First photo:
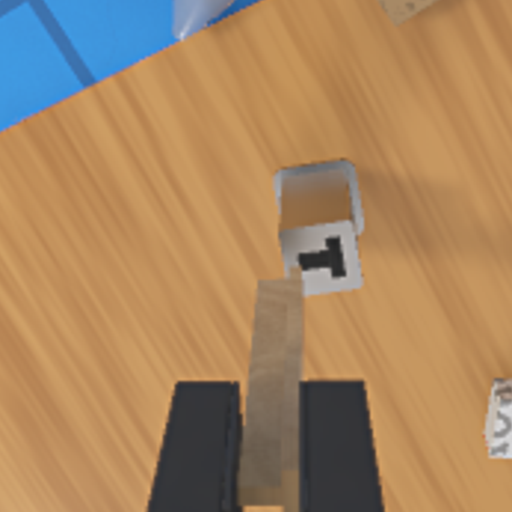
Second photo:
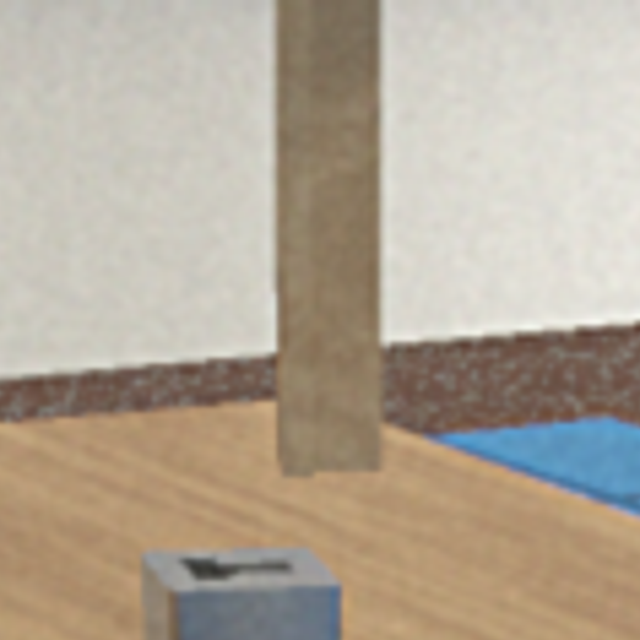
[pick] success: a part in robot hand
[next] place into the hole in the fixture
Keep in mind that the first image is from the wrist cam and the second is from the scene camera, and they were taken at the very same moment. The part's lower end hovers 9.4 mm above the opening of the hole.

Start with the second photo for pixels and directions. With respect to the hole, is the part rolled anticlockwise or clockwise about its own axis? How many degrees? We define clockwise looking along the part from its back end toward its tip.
Clockwise, 8°

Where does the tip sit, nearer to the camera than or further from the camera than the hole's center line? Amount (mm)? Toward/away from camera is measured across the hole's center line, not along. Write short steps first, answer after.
The second photo: tip at [329, 467], hole at [240, 568]
The first photo: tip at [280, 287], hole at [320, 259]
Let g be the gap along the axis, d the offset away from the second photo's camera, and s the offset to the right in the second photo
s ≈ 8.5 mm
In the second photo it looks 9.5 mm out along the axis: 0.97 g + 0.22 d = 9.5
In the first photo it looks 5.4 mm out along the axis: 0.45 g + 0.89 d - 0.06 s = 5.4
Solving: g = 9.4 mm, d = 1.9 mm
=> Further, 1.9 mm

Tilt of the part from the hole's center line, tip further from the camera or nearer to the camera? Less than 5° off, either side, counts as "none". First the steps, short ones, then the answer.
If it were straight, the part would be seen about 78° from end-on
It's seen about 79° from end-on
Its back end leans 79 - 78 = 1° further from the camera, so its tip points nearer to the camera
=> none
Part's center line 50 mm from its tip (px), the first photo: [272, 441]
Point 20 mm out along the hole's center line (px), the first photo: [322, 306]
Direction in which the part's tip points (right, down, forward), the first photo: [0.06, -0.31, 0.95]
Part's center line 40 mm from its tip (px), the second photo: [328, 33]
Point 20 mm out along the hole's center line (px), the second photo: [236, 356]
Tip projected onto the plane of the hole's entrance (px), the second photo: [330, 565]
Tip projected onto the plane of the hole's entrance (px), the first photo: [281, 266]
